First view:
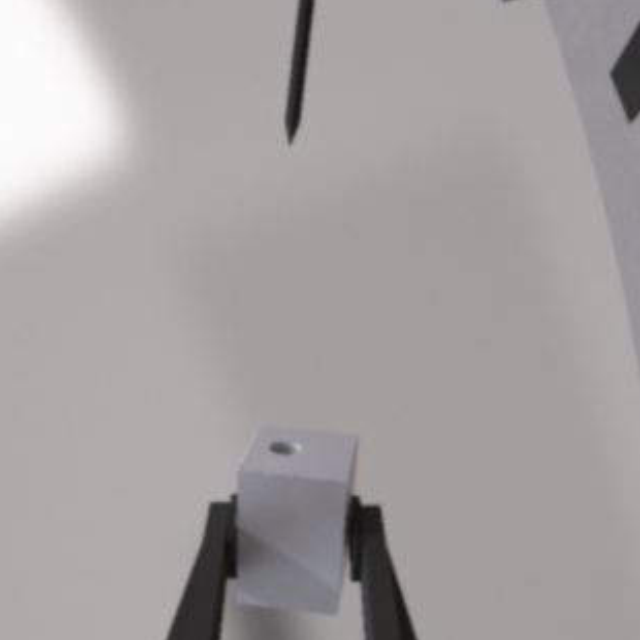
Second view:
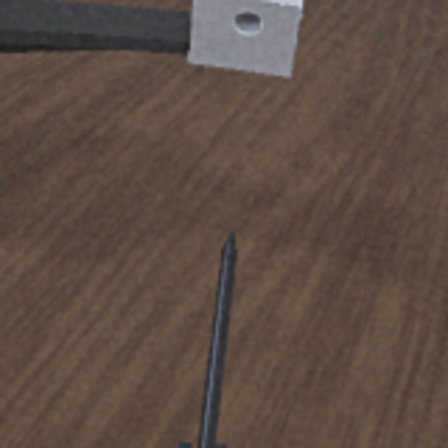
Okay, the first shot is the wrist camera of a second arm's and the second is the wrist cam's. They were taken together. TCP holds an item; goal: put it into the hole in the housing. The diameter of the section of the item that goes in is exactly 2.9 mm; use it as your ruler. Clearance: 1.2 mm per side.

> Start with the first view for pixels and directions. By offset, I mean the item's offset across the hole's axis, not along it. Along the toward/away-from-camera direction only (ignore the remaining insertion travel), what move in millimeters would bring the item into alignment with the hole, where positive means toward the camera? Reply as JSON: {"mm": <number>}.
{"mm": 5}
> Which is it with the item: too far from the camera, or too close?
Too far from the camera, 5 mm.
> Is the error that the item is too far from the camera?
Yes
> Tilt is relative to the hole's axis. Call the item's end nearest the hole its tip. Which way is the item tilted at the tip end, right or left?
Left
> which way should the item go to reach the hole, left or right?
right
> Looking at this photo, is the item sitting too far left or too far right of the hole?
It's sitting too far left.
